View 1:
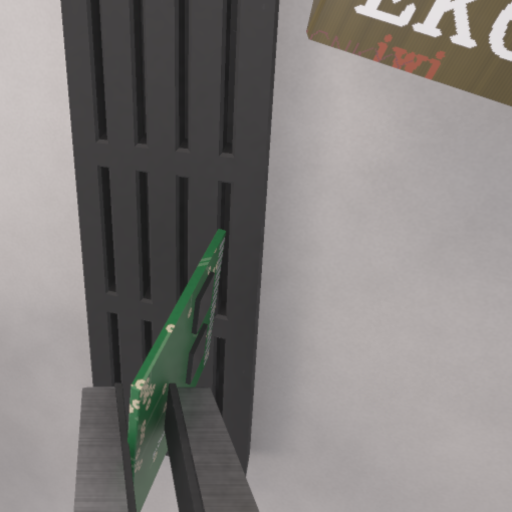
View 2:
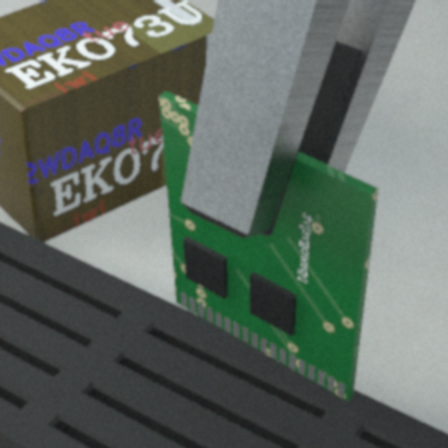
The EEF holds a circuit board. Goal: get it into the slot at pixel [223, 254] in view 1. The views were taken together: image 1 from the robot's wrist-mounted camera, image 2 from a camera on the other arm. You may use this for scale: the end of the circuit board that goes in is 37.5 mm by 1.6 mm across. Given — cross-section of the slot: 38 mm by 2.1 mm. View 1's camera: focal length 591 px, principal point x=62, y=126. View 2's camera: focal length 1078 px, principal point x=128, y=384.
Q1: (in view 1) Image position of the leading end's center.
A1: x=213, y=296
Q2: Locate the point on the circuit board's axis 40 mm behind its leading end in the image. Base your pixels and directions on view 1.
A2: x=145, y=436
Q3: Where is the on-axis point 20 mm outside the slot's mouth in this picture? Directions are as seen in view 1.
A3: x=206, y=309
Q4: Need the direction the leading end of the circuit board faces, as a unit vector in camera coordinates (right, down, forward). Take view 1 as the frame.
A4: [0.50, -0.39, 0.78]
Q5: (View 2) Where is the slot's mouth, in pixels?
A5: x=234, y=368
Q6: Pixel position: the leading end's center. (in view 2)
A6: x=260, y=347
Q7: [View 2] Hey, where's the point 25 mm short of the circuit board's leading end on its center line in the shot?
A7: x=262, y=246
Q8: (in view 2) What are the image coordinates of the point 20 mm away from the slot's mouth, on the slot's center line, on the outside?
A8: x=239, y=288
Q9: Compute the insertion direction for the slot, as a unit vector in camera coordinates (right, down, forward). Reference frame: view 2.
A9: [0.03, 0.68, 0.73]
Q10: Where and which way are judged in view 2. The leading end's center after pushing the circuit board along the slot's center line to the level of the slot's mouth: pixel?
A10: x=257, y=382
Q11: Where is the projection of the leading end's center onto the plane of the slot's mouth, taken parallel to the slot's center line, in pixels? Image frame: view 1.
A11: x=220, y=272
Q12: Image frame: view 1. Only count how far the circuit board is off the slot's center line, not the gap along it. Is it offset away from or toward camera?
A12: Away
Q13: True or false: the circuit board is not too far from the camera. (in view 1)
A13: False
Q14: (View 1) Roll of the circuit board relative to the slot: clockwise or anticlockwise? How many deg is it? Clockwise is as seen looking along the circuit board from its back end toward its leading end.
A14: Clockwise, 4.9°
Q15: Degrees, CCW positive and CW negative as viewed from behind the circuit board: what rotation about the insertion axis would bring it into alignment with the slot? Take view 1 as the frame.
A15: 4.9°
